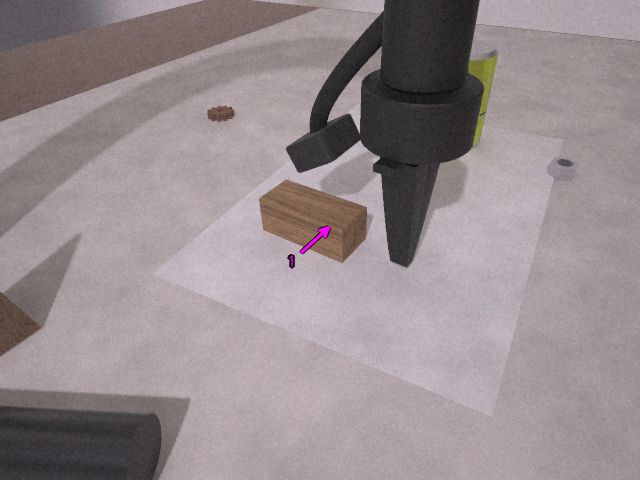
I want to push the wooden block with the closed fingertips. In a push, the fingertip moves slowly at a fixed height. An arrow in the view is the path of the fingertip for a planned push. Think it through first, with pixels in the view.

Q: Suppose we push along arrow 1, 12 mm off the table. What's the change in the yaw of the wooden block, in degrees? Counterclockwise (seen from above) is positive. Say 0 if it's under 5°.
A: Center of mass: (312, 218)
Path: (301, 251) to (328, 227)
Looking along the push, its line passes 15 mm right of the center of mass.
Pushing on the right turns it counterclockwise.
Answer: 29
